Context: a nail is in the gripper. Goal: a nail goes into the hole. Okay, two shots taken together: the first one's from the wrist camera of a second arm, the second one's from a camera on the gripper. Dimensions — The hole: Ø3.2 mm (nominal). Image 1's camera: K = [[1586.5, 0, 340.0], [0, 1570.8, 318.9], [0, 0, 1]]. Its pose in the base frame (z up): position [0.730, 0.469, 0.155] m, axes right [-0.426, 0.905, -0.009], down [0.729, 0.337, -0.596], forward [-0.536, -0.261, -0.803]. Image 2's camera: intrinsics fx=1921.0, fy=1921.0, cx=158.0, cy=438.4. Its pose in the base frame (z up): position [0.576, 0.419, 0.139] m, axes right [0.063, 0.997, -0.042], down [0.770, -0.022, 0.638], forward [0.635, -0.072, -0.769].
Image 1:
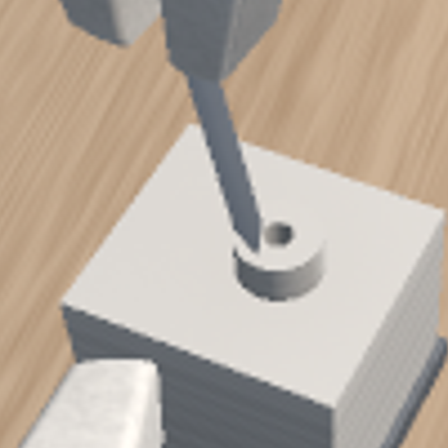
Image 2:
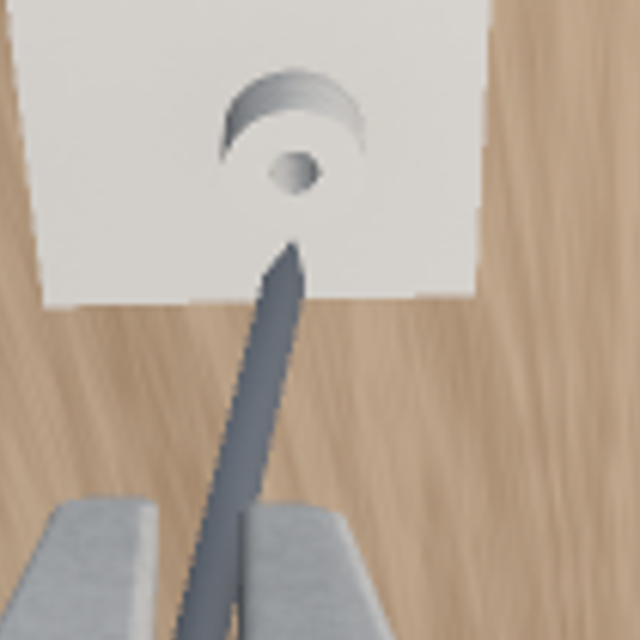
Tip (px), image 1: (256, 252)
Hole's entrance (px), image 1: (278, 234)
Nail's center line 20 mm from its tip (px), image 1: (211, 105)
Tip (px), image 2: (293, 243)
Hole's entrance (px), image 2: (294, 172)
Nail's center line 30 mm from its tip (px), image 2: (216, 570)
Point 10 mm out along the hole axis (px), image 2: (296, 261)
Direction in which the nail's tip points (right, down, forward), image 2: [0.19, -0.66, 0.73]
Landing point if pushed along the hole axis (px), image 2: (293, 228)
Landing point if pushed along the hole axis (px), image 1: (257, 264)
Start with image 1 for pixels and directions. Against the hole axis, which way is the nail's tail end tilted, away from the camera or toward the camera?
Away
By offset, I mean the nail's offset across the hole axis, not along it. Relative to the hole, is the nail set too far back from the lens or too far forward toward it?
Too far forward toward the lens, 3.6 mm.
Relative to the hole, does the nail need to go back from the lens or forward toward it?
Back from the lens, 3.6 mm.
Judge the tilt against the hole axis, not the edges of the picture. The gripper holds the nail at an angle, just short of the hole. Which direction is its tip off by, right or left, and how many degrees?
Right, 8 degrees
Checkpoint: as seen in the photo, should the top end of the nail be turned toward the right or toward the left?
right
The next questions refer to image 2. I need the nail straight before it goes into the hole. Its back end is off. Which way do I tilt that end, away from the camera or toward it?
Toward the camera.
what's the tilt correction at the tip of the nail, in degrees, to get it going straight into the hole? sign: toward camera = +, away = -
-2°
